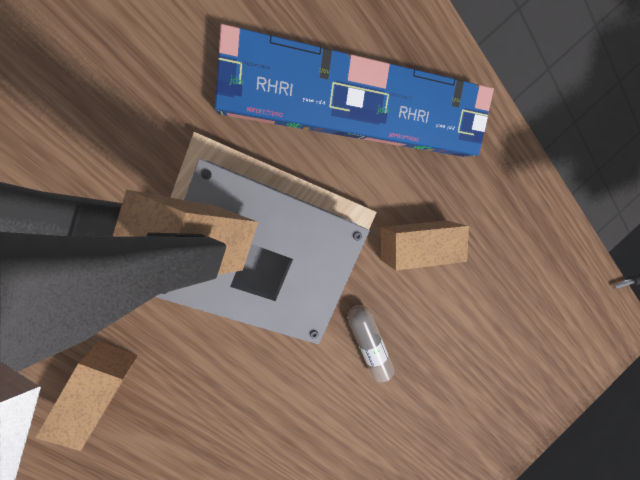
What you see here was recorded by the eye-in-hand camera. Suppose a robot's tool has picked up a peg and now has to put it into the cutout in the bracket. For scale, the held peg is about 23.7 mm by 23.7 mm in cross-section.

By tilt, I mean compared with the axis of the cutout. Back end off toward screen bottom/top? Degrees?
Toward screen top, 12°
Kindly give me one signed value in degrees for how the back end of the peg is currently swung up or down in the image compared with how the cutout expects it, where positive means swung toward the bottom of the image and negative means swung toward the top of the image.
-12°
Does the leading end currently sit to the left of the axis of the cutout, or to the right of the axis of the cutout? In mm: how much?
left, 15 mm
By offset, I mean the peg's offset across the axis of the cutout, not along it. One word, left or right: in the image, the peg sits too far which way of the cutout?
left
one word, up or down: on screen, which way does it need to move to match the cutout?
down
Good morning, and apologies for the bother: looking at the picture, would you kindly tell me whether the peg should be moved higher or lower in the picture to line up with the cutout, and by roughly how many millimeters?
Lower, by 21 mm
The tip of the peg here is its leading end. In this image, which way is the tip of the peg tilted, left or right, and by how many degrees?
Right, 26 degrees
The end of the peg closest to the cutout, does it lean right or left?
It leans right.
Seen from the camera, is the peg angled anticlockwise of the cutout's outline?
Yes
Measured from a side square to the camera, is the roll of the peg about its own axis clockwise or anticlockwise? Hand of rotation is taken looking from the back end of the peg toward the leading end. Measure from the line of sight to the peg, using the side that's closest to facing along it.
clockwise
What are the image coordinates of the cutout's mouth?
(262, 272)
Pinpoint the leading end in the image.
(228, 237)
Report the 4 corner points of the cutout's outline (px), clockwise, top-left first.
(247, 242), (293, 258), (275, 301), (229, 286)
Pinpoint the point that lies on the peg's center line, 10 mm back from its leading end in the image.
(216, 237)
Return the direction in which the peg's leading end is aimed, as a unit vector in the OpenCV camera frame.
[0.25, 0.00, 0.97]
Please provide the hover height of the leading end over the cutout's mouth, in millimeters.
7 mm
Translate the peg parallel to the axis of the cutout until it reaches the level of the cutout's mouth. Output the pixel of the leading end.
(230, 234)
